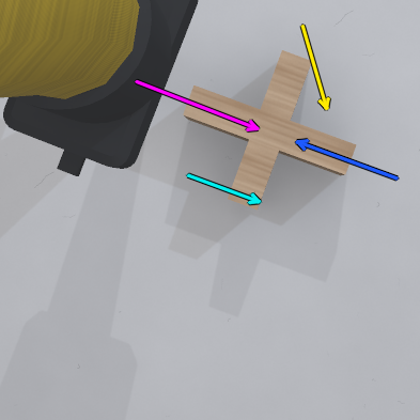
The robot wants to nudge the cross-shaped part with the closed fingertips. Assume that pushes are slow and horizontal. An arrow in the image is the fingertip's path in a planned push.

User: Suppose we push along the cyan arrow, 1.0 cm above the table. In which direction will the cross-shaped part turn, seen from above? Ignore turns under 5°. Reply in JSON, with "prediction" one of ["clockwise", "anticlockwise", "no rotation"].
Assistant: {"prediction": "anticlockwise"}
